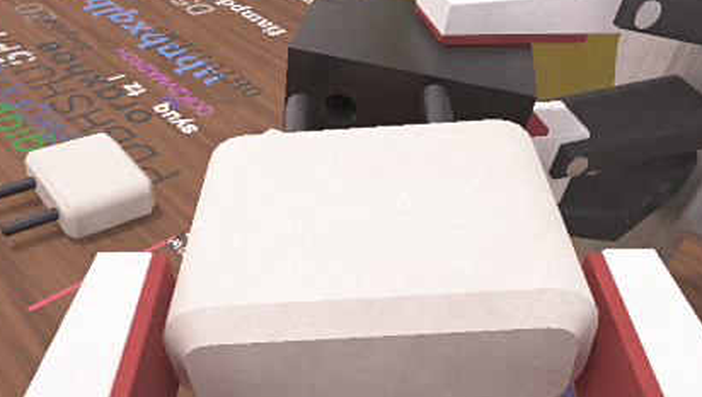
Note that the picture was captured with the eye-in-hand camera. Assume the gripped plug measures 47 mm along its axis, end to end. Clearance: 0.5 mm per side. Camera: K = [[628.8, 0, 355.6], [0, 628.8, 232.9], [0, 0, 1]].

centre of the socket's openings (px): (401, 122)
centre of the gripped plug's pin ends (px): (367, 101)
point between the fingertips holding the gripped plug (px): (376, 294)
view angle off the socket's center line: 32.0 degrees
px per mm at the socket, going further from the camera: 5.7
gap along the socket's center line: 2.7 mm
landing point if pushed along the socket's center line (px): (369, 91)
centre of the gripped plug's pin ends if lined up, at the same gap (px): (399, 132)

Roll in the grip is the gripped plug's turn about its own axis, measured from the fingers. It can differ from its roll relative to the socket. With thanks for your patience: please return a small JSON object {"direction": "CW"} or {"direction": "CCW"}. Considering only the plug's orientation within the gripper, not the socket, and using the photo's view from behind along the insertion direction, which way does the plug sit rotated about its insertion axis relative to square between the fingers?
{"direction": "CCW"}

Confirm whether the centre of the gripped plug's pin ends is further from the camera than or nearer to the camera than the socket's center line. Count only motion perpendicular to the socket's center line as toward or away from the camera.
nearer

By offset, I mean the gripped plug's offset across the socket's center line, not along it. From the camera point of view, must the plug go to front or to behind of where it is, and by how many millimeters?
To behind, 3.9 mm

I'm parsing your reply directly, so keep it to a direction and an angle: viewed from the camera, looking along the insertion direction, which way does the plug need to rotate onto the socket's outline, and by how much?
clockwise 11.6°

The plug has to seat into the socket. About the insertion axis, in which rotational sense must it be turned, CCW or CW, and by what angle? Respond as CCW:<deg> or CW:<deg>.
CW:11.6
